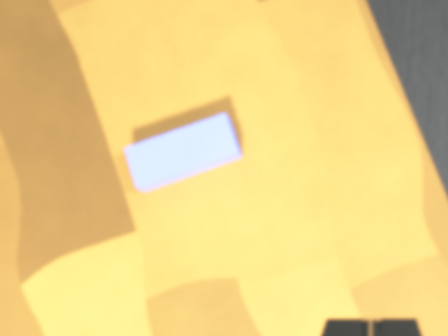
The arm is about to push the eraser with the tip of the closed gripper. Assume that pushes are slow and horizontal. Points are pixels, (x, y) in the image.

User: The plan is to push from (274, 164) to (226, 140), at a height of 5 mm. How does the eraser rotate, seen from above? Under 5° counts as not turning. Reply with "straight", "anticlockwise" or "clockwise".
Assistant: anticlockwise
